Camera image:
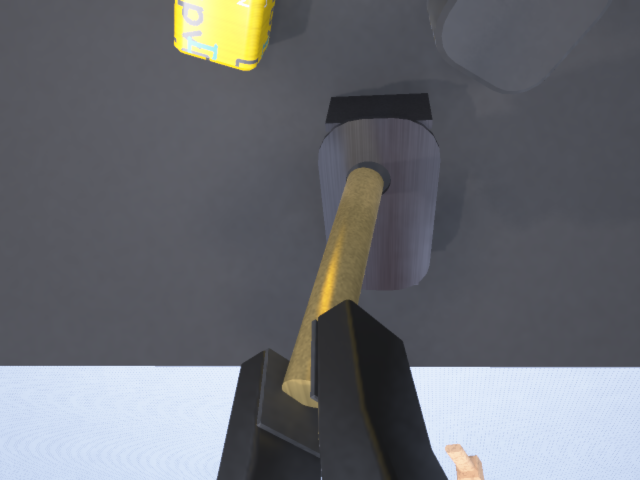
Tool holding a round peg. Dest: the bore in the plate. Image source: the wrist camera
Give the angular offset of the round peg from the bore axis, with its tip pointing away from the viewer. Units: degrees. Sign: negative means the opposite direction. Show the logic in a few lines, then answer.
If it were straight, the round peg would be seen about 34° from end-on
It's seen about 38° from end-on
Its back end leans 38 - 34 = 4° away from the viewer, so its tip points toward the viewer
=> -4
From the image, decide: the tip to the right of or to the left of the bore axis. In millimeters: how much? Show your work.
Tip at [365, 182], bore at [368, 180]
Gap along the axis ≈ 1.0 mm
Pushed straight in, it lands at [365, 181]
Its miss has a component of 2.8 px to the left
Scale that way ≈ 2.82 px/mm
Offset = 2.8 / 2.82 = 1.0 mm
=> Left, 1.0 mm
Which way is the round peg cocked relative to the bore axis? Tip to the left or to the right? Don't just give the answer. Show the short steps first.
Tip at [365, 182]
50 mm back along its center line: [336, 291]
If it were straight, that would be at [358, 287]
The difference has a component of 22.0 px to the left
At about 3.68 px/mm, that's 22.0 / 3.68 = 6.0 mm
Its back end leans asin(6.0 / 50) = 7° that way, so its tip points to the right
=> Right
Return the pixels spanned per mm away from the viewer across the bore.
2.4
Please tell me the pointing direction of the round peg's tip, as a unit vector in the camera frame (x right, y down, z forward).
[0.23, -0.69, 0.69]
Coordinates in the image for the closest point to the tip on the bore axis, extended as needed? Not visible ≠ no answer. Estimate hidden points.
[368, 182]
